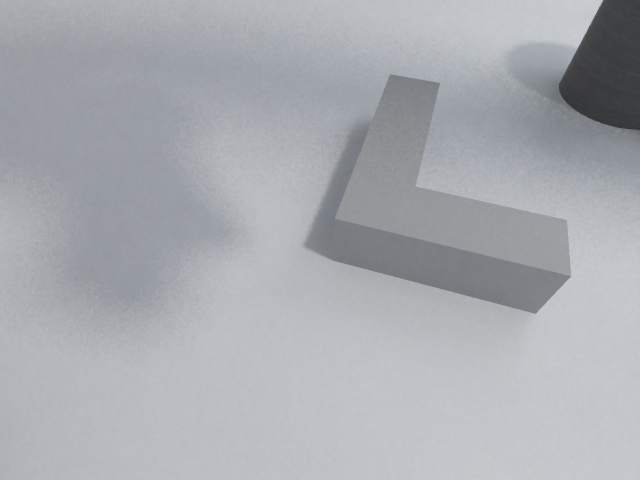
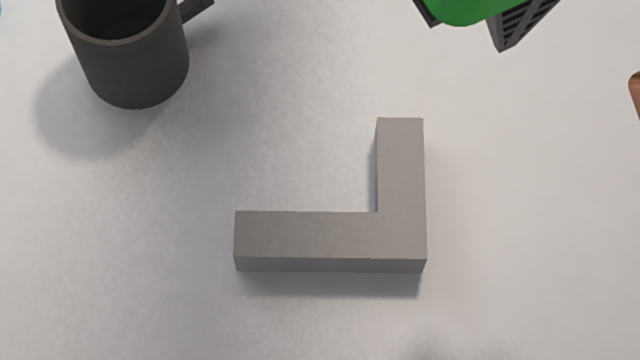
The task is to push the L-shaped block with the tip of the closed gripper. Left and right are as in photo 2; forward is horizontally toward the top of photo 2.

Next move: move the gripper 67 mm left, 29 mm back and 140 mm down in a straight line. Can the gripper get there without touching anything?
Yes.
